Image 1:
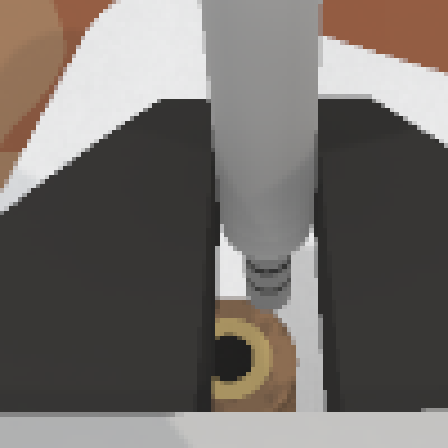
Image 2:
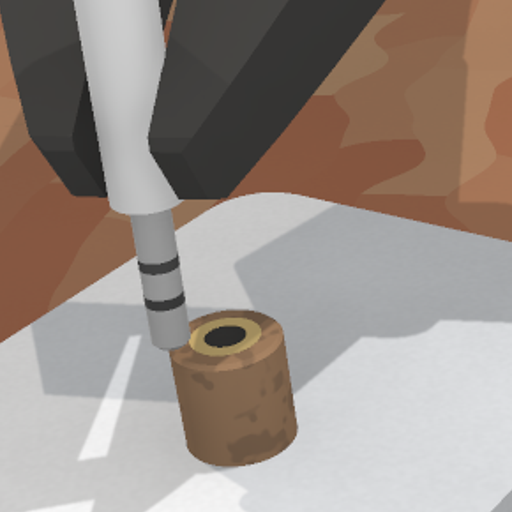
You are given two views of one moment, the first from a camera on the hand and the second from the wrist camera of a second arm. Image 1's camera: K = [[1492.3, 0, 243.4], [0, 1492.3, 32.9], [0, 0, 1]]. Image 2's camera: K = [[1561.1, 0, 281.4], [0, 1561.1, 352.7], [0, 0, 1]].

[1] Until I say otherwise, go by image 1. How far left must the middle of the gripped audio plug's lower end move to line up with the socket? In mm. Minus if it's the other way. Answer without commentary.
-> 3

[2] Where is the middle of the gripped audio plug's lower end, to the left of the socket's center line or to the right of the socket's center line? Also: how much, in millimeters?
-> right, 3 mm

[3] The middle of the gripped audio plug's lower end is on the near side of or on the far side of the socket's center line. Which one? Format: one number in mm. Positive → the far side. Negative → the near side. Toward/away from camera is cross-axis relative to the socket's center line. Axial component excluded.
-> 4

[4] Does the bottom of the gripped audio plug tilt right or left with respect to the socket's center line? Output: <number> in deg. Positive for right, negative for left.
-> 1

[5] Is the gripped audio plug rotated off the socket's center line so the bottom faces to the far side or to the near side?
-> far side

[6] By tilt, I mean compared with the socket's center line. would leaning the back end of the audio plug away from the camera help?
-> yes
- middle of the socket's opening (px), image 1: (228, 358)
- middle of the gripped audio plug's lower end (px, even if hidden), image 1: (269, 293)
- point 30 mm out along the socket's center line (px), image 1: (218, 171)
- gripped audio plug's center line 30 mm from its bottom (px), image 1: (263, 104)
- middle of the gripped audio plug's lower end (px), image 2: (171, 343)
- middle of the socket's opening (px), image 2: (225, 336)
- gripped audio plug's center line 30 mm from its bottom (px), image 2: (118, 11)
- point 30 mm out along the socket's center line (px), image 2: (170, 17)
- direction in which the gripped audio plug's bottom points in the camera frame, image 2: [0.11, 0.87, 0.49]
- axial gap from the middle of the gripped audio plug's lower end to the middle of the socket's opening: 2 mm
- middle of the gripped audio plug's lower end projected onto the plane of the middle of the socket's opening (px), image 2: (175, 361)
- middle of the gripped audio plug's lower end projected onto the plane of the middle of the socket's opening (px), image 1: (268, 302)

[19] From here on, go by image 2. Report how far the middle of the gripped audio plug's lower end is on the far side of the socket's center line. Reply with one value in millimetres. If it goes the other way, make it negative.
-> -3

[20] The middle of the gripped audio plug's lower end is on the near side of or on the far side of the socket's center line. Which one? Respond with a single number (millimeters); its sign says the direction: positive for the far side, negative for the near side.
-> -3
